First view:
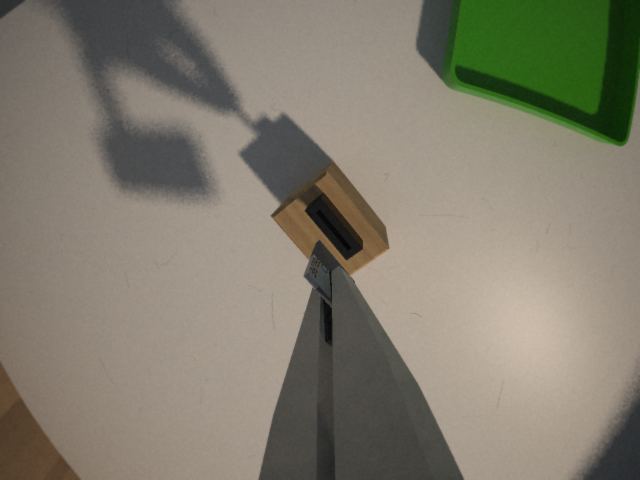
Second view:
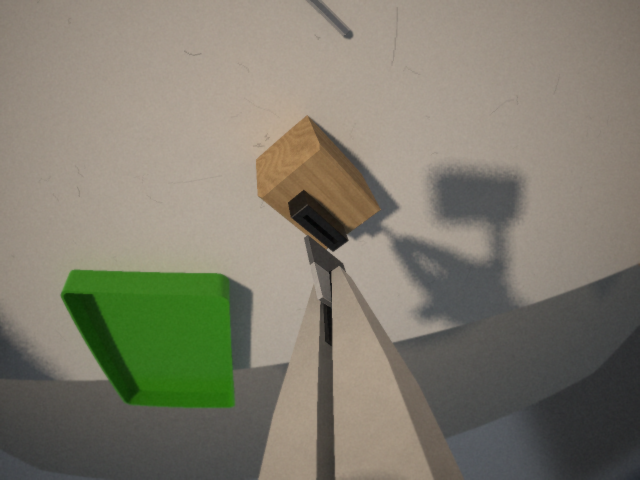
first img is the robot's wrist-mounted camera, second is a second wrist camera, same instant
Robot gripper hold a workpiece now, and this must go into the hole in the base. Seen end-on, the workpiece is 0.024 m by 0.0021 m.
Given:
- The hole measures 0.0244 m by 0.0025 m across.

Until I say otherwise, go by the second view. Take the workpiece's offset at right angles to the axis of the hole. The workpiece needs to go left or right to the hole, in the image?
Right
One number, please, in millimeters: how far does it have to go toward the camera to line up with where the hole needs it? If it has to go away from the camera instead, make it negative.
-7.2 mm
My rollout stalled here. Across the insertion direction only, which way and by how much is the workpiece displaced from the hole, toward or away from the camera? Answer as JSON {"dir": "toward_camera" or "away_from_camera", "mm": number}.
{"dir": "toward_camera", "mm": 7.2}
